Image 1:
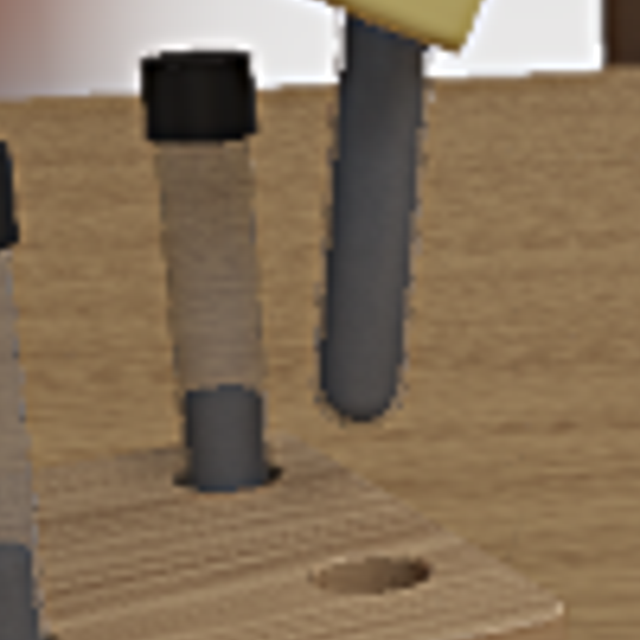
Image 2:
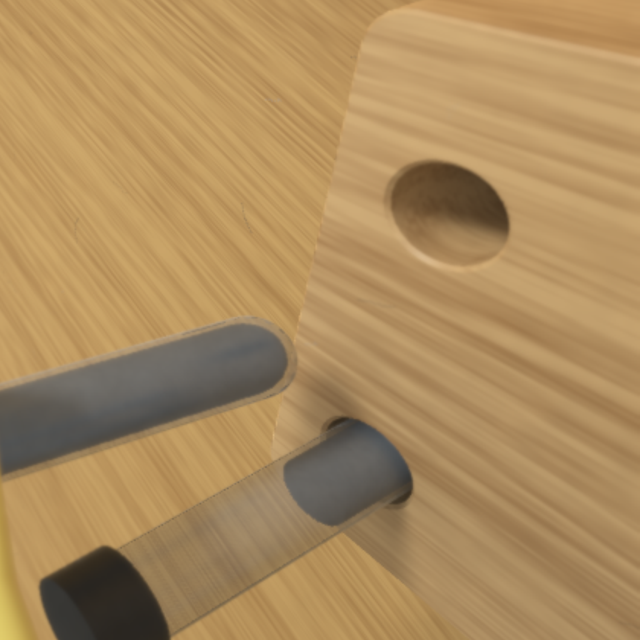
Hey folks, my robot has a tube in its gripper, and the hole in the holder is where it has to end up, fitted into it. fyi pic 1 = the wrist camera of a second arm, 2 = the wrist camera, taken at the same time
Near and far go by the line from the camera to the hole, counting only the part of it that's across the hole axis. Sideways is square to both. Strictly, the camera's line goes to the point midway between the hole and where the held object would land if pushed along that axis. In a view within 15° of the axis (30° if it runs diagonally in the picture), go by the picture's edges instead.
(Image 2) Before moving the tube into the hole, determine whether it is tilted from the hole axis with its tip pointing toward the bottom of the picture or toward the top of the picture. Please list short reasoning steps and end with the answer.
Tip at (283, 347)
30 mm back along its center line: (18, 426)
If it were straight, that would be at (37, 469)
The difference has a component of 47.1 px toward the top of the picture
At about 11.95 px/mm, that's 47.1 / 11.95 = 3.9 mm
Its tail end leans asin(3.9 / 30) = 7° that way, so its tip points toward the bottom of the picture
=> Down
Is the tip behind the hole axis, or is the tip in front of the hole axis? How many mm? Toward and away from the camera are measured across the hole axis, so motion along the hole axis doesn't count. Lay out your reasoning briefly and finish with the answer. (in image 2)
Image 2: tip at (283, 347), hole at (443, 216)
Image 1: tip at (355, 429), hole at (369, 572)
Let g be the gap along the axis, d the offset away from image 2's camera, and s the offset downward in image 2
s ≈ 4.1 mm
In image 2 it looks 18.1 mm out along the axis: 0.62 g + 0.78 d - 0.03 s = 18.1
In image 1 it looks 12.5 mm out along the axis: 0.94 g + 0.33 d + 0.07 s = 12.5
Solving: g = 6.6 mm, d = 18.1 mm
=> Behind, 18.1 mm
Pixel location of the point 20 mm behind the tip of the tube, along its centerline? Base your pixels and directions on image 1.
(373, 202)
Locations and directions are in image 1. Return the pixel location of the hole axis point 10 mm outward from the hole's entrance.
(362, 454)
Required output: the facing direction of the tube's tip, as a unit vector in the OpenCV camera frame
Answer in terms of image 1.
[-0.09, 0.94, 0.33]
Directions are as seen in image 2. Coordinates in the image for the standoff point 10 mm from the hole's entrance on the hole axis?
(361, 254)
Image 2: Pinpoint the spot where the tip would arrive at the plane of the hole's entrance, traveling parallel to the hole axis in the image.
(330, 323)
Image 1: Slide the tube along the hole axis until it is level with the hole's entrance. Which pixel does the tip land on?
(359, 502)
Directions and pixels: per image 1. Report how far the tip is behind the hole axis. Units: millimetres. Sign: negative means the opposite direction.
18.5
